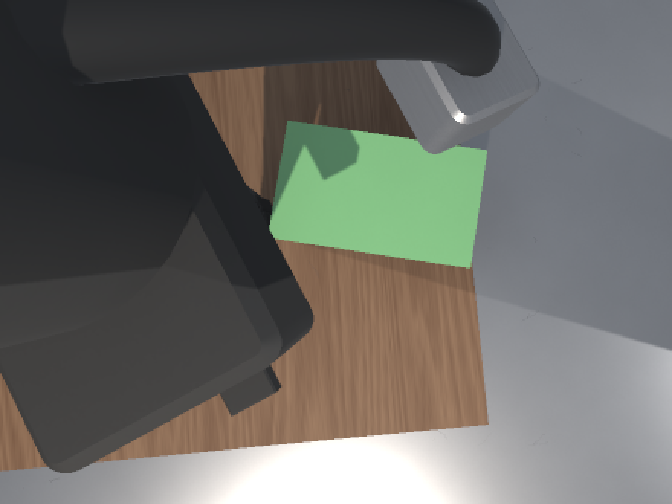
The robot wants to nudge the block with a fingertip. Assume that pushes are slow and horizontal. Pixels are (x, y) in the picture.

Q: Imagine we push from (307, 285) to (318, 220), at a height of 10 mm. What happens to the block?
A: It slides, and turns clockwise by about 25° (seen from above).
